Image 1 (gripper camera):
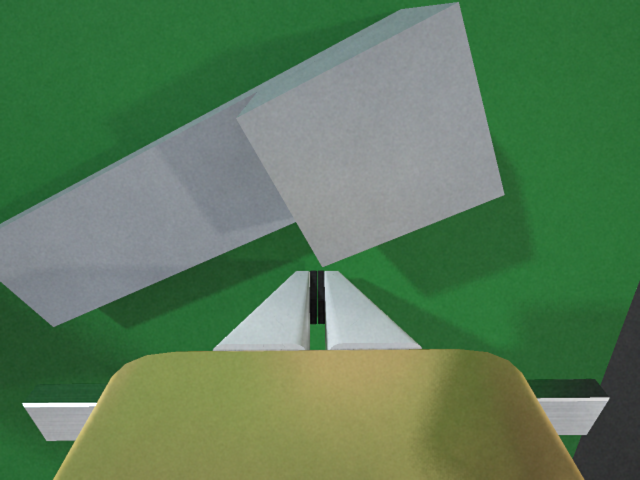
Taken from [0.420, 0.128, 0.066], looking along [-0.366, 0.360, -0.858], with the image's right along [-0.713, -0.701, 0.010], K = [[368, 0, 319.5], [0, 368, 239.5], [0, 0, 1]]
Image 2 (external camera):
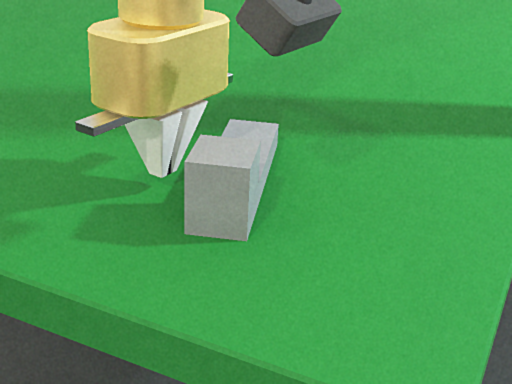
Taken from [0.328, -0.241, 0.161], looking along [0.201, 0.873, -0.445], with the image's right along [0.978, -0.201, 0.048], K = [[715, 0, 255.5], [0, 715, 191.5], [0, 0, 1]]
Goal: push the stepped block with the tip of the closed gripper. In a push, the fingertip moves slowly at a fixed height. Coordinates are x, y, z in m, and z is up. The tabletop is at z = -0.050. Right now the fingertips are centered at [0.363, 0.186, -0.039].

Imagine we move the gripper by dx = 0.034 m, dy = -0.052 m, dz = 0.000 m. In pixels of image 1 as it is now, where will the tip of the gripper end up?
[361, 105]

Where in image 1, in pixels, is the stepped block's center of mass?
[244, 177]

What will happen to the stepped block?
It slides, and turns counterclockwise by about 30° (seen from above).

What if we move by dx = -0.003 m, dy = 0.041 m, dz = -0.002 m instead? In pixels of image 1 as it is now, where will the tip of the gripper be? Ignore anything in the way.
[251, 340]

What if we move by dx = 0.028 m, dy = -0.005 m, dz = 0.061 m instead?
[227, 385]

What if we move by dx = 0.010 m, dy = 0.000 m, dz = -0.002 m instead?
[297, 262]

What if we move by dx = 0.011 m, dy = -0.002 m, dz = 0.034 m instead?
[291, 334]
